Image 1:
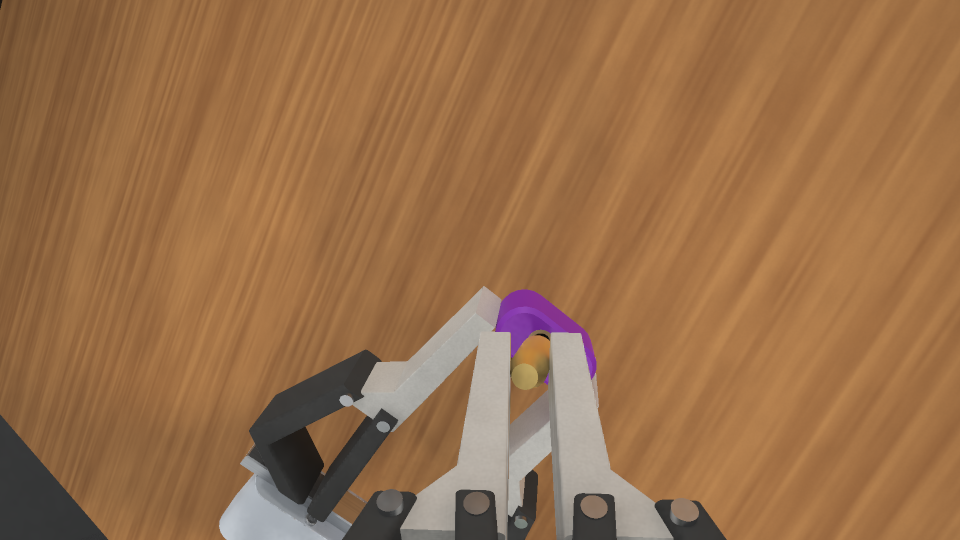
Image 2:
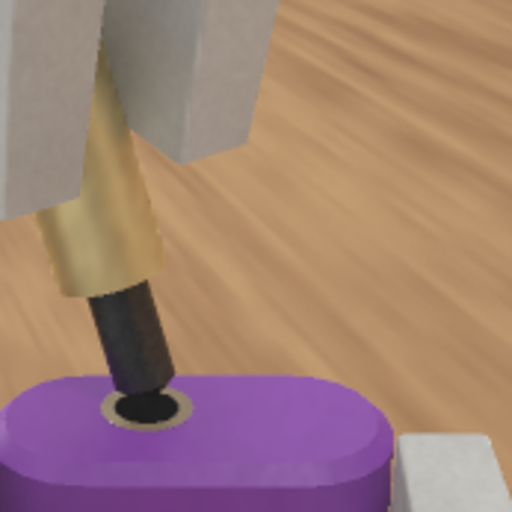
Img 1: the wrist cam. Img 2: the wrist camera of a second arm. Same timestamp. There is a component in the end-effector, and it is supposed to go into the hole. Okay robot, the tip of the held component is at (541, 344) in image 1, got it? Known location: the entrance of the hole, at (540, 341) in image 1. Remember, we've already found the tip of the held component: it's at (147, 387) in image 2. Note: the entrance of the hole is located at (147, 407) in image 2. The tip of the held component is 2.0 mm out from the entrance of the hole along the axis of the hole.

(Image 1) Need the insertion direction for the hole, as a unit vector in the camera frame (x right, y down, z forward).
[0.06, -0.33, 0.94]
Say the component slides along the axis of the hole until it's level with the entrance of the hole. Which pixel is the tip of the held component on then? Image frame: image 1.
(540, 341)
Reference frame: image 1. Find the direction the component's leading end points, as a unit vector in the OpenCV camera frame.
[0.20, -0.08, 0.98]
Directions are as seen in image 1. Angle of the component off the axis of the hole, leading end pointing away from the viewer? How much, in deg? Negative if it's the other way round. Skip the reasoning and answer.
15
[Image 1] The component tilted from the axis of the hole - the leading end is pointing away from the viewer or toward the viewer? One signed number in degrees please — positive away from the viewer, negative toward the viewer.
15
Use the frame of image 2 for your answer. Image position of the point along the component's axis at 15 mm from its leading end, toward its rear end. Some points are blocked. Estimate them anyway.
(99, 230)
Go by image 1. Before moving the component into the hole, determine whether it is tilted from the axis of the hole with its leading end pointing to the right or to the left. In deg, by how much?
right, 7°
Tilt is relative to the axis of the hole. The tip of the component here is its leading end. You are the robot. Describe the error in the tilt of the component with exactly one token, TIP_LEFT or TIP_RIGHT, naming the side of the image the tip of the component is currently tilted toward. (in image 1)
TIP_RIGHT
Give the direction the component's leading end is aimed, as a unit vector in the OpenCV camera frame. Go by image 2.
[0.29, 0.91, 0.28]
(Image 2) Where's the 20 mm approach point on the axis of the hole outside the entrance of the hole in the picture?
(145, 198)
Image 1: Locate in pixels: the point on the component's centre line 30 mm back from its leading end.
(529, 368)
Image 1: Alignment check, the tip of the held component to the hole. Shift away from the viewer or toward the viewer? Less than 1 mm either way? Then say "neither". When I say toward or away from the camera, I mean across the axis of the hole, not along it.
neither
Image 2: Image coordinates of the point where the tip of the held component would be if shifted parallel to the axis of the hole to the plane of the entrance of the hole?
(147, 407)
